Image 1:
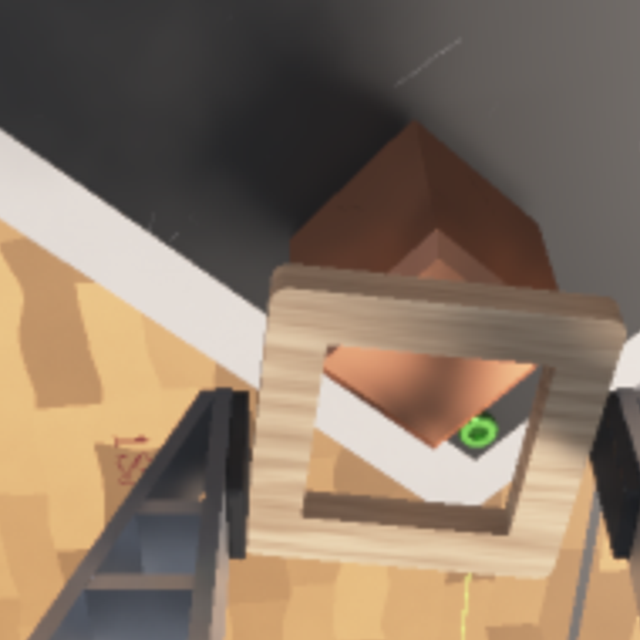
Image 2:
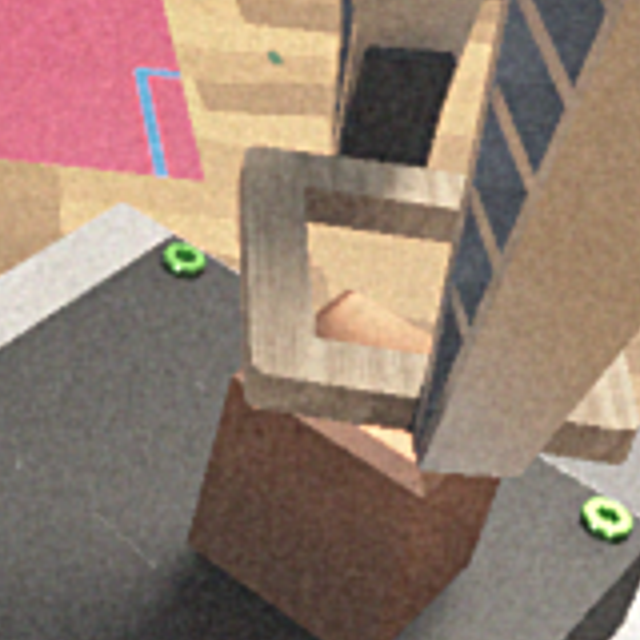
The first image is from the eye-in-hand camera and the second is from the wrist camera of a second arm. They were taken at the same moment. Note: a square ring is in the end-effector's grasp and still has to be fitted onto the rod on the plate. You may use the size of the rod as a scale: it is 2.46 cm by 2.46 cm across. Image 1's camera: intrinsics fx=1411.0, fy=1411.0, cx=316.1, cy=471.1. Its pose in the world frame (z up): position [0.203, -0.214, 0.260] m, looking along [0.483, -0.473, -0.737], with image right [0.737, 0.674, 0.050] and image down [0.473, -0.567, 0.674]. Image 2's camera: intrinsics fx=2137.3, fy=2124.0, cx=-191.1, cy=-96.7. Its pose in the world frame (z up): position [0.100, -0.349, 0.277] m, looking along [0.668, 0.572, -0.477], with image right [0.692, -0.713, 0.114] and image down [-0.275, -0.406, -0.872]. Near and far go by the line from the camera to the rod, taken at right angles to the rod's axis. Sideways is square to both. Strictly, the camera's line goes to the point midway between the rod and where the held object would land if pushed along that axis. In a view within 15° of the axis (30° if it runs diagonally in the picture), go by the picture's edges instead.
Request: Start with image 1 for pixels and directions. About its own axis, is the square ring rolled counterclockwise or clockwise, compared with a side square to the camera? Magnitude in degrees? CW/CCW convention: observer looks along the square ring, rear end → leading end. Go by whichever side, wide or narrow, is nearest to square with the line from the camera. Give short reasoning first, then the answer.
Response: Across its leading end, its midline runs from (256, 402) to (580, 433)
Square to the camera, that would run from (257, 433) to (585, 402)
So it's rolled about 14° clockwise
Answer: clockwise, 14°

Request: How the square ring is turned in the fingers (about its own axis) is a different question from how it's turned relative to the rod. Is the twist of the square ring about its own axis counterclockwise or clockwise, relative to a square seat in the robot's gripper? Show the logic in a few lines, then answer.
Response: Across its leading end, its midline runs from (256, 402) to (580, 433)
Square in the fingers, that would run from (256, 418) to (584, 418)
So it's rolled about 7° clockwise
Answer: clockwise

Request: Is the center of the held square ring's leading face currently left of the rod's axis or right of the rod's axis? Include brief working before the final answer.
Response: Leading end at (420, 418), rod at (436, 356)
Gap along the axis ≈ 11.8 mm
Pushed straight on, it lands at (410, 357)
Its miss has a component of 26.0 px left
Scale that way ≈ 8.07 px/mm
Offset = 26.0 / 8.07 = 3.2 mm
Answer: left

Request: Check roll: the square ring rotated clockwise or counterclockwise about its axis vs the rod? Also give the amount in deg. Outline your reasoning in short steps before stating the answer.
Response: Across its leading end, its midline runs from (256, 402) to (580, 433)
Matched to the rod, that would run from (298, 325) to (530, 501)
So it's rolled about 36° counterclockwise
Answer: counterclockwise, 36°

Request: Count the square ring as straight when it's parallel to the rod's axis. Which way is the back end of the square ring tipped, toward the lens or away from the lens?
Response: Toward the lens

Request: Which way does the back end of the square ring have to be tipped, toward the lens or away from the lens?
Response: Away from the lens

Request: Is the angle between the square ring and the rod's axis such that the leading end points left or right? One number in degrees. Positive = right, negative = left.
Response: 2

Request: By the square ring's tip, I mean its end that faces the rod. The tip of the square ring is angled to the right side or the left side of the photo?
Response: It is angled to the right side.

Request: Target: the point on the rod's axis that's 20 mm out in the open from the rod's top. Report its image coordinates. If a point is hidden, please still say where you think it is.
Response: (456, 464)

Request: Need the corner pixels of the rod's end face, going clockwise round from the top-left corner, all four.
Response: (319, 364), (438, 258), (553, 349), (435, 444)

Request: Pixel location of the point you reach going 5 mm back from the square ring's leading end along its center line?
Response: (422, 444)

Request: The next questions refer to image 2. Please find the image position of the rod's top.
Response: (386, 373)

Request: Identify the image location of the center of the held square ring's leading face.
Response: (417, 311)

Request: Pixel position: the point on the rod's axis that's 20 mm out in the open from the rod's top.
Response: (430, 233)

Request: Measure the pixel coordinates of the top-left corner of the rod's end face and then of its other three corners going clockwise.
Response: (260, 363), (355, 291), (511, 383), (420, 464)

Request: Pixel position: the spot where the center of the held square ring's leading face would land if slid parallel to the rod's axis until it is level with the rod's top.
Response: (391, 393)
